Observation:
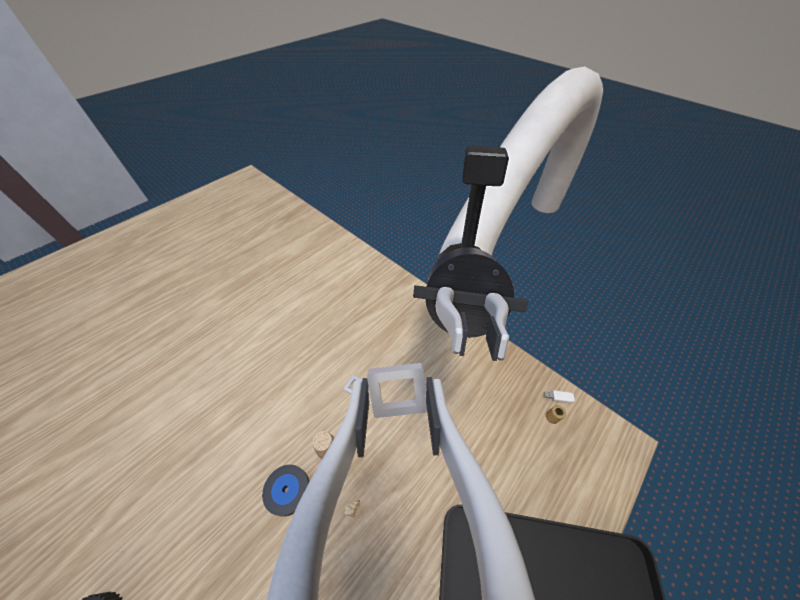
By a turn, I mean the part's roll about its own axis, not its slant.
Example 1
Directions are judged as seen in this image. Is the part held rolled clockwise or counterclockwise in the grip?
counterclockwise

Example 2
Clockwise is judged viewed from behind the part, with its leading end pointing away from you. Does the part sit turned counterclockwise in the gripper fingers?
yes

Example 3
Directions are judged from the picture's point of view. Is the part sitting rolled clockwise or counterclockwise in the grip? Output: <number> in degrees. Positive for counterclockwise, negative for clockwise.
+5
